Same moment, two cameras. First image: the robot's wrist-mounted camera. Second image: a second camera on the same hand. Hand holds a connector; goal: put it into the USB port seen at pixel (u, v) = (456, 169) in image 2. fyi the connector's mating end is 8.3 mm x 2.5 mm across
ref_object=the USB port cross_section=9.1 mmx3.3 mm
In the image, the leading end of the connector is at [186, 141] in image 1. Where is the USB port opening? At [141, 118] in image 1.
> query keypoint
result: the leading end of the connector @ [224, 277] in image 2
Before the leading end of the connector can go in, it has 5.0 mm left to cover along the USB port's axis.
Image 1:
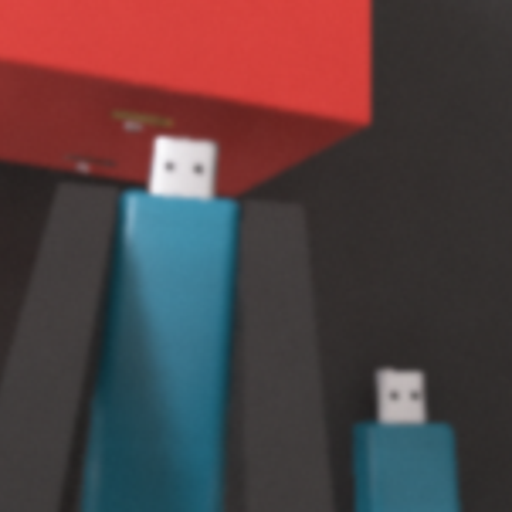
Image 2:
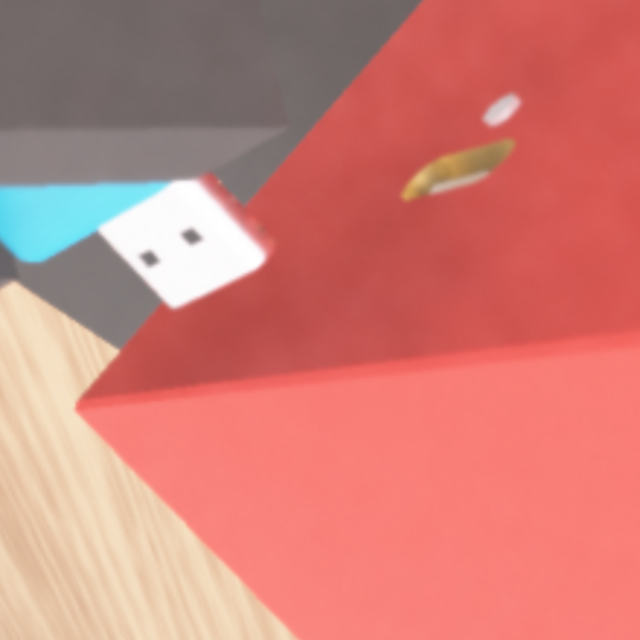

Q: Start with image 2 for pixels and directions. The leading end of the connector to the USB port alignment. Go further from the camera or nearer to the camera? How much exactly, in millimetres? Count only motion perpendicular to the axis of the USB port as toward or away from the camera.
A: 3.2 mm further
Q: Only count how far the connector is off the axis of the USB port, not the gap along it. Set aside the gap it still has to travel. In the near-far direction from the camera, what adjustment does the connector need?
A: Move it farther from the camera.
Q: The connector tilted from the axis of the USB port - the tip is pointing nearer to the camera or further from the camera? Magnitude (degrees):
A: 0 degrees
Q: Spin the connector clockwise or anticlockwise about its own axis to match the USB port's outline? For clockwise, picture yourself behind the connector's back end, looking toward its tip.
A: Clockwise
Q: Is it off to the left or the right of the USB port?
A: left
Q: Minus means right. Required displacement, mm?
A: -12.6 mm
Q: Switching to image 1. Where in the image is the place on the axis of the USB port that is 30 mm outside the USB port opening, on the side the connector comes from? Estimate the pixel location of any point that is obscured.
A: [111, 381]
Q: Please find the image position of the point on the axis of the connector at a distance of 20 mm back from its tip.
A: [169, 326]
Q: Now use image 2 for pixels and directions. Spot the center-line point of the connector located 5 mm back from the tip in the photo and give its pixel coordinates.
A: [159, 209]
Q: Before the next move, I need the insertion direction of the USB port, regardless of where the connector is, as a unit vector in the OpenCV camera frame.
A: [0.69, 0.70, 0.18]
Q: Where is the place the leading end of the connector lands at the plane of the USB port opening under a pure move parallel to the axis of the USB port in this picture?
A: [287, 344]
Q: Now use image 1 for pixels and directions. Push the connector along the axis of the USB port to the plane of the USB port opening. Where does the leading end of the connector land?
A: [190, 100]
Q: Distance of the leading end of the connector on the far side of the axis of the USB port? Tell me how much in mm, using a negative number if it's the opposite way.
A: -11.5
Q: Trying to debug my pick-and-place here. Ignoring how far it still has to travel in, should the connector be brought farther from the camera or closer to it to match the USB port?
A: Farther
